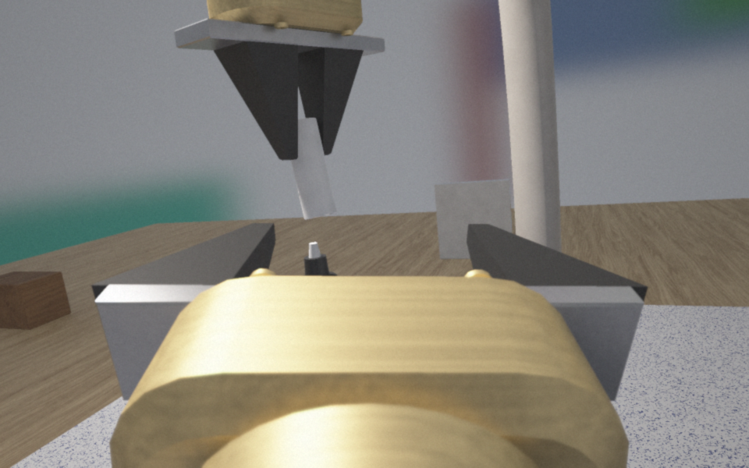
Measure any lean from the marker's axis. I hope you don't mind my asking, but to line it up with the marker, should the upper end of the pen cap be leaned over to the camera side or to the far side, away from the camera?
Camera side
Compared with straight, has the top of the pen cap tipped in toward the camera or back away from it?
It has tipped 7 degrees back away from the camera.
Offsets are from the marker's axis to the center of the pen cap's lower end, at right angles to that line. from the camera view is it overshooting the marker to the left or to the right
to the right
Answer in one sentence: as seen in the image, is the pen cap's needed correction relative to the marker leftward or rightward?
Its needed correction is leftward.
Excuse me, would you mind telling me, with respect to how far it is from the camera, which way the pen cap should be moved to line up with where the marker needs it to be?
Farther from the camera
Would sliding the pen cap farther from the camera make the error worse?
No
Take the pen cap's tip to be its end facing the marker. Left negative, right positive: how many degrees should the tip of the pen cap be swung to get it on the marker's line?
-6°
